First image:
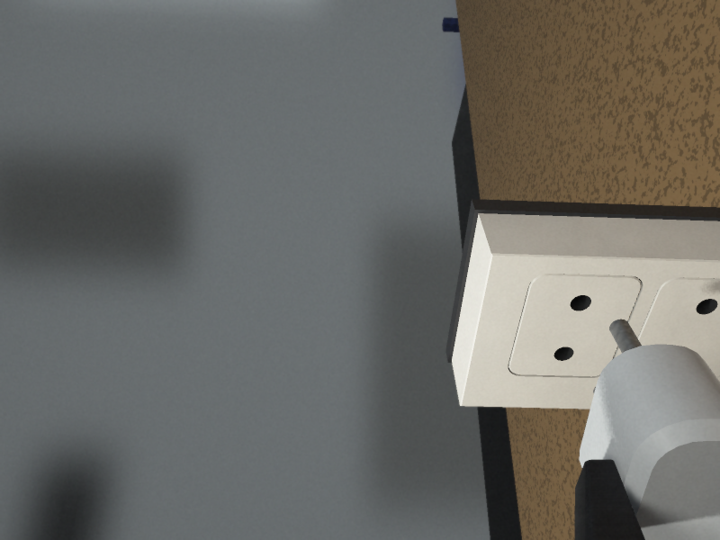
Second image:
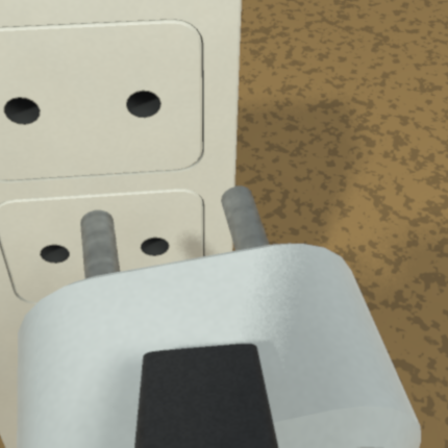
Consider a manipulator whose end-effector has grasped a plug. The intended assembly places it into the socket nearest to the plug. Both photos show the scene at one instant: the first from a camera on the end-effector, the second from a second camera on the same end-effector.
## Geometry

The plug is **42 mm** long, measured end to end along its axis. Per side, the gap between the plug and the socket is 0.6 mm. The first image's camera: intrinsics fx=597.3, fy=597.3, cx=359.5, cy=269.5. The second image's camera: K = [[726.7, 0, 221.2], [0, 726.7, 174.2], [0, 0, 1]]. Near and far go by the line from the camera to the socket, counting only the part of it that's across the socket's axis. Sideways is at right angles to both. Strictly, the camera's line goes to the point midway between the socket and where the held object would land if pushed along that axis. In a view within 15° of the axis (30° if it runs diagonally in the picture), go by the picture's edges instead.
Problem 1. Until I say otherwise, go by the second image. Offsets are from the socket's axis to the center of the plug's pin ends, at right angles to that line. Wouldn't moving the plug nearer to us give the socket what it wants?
No

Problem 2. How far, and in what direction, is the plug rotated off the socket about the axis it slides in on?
3 degrees counterclockwise

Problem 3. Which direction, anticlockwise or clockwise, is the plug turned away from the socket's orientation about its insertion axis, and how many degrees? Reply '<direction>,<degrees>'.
anticlockwise,3

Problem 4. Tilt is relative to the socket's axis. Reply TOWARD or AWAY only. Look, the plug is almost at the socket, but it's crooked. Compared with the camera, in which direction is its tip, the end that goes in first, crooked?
AWAY

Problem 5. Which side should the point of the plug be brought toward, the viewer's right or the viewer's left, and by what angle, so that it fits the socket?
The viewer's right, 5°

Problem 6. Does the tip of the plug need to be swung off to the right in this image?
Yes.

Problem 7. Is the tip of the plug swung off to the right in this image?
No.

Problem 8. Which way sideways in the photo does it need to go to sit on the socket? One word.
left
